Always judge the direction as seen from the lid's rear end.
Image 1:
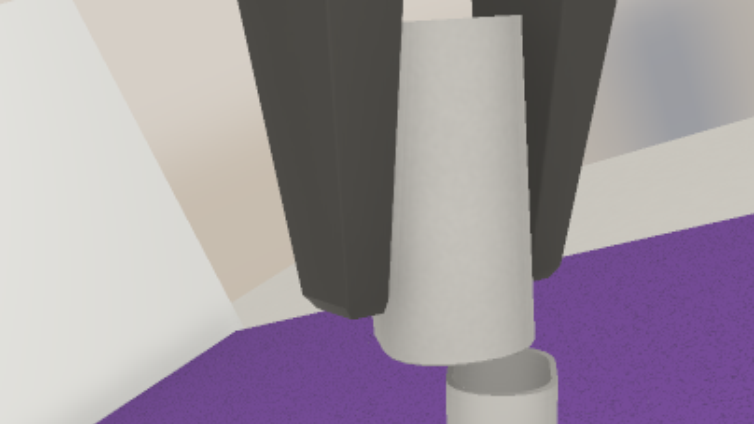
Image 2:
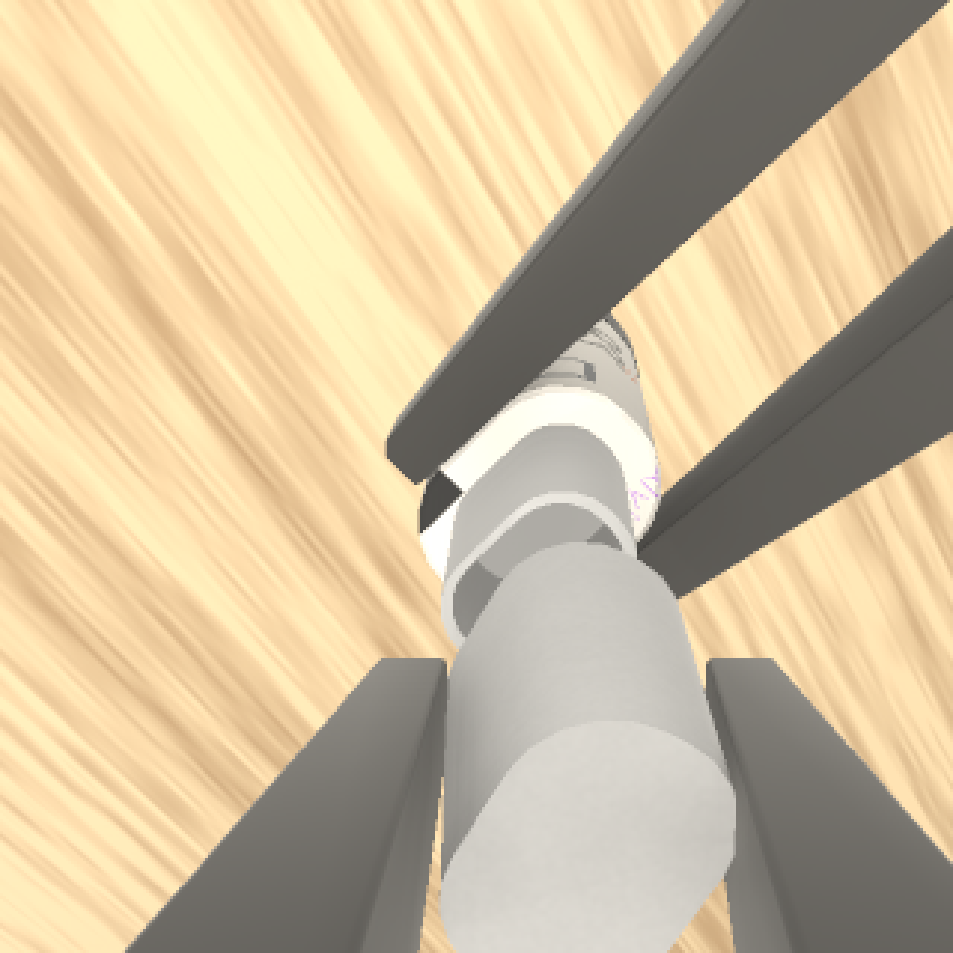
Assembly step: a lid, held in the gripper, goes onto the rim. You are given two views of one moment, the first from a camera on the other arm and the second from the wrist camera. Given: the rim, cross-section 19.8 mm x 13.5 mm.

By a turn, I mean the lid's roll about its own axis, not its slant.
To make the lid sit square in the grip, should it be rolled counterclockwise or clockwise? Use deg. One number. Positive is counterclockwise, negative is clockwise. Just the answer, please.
31

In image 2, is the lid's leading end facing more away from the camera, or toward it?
Away
